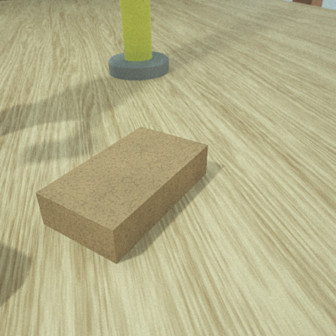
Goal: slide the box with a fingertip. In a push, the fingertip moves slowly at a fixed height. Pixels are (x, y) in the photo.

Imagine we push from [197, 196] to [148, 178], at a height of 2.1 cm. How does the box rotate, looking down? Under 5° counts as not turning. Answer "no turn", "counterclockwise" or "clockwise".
no turn
